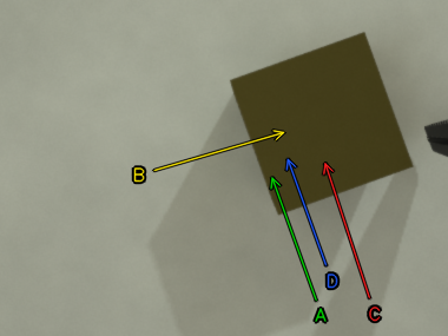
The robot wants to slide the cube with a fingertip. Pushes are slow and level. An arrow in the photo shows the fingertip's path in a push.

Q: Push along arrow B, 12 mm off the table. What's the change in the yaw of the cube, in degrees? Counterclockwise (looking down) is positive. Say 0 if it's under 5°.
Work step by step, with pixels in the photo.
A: The push goes from (154, 170) to (283, 132).
In the photo, it goes mostly right.
The center of mass is at (312, 125). Projected to the push's height, it's at (308, 126).
The push's line passes through the center of mass.
Pushing right, through the center of mass, slides it with almost no turn.
Answer: 0
